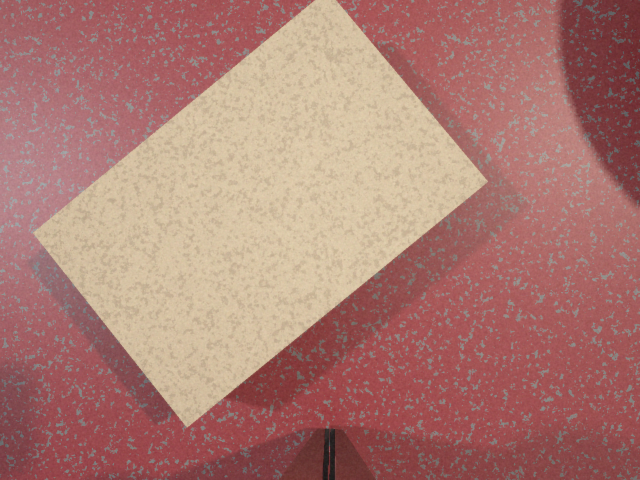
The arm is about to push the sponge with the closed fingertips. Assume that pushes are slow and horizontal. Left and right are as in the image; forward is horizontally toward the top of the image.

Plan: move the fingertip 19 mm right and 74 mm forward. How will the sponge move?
It slides, and turns counterclockwise by about 20° (seen from above).

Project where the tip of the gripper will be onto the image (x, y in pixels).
(389, 199)
